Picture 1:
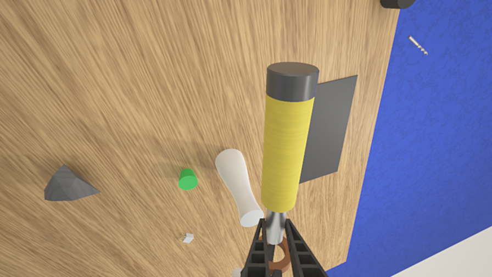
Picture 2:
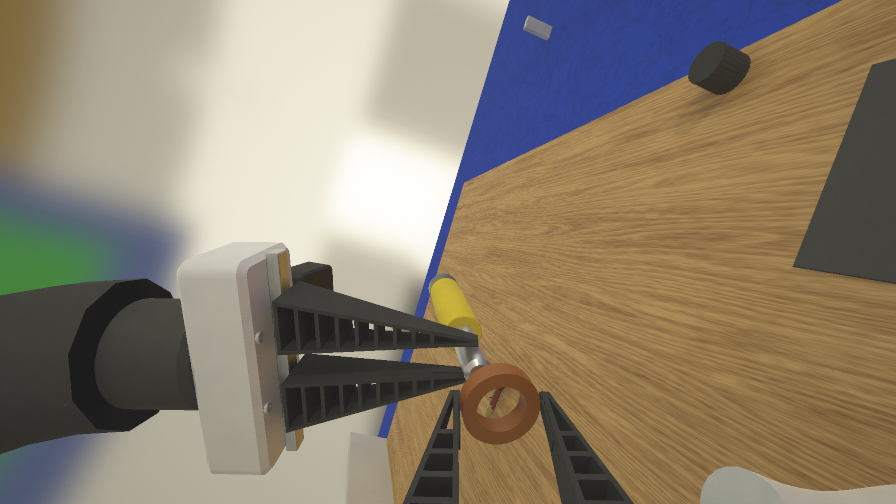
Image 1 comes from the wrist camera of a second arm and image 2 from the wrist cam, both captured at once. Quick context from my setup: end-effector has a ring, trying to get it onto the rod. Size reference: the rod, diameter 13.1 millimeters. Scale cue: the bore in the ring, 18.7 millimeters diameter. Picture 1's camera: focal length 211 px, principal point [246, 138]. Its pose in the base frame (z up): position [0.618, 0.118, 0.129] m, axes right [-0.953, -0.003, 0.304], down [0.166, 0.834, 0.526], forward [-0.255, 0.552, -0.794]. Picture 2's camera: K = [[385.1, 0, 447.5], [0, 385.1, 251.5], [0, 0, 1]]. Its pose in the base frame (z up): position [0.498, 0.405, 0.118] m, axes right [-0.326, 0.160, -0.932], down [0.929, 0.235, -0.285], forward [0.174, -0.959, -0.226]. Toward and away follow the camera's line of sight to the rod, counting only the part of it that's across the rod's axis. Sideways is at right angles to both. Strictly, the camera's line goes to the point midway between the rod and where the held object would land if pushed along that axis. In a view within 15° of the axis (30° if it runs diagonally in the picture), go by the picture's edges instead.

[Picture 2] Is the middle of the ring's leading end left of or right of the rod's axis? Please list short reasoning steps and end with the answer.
Leading end at [496, 397], rod at [479, 374]
Gap along the axis ≈ 19.2 mm
Pushed straight on, it lands at [484, 370]
Its miss has a component of 5.9 px right
Scale that way ≈ 2.31 px/mm
Offset = 5.9 / 2.31 = 2.6 mm
=> Right
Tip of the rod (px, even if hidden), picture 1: [273, 237]
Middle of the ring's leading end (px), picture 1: [273, 249]
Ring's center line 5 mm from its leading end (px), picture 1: [273, 253]
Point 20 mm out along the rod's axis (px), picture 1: [271, 252]
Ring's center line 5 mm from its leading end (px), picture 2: [499, 405]
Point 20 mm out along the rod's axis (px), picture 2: [491, 402]
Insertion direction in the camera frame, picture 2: [-0.15, -0.23, 0.96]
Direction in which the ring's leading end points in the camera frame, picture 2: [-0.15, -0.23, 0.96]
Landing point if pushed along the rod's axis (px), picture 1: [275, 234]
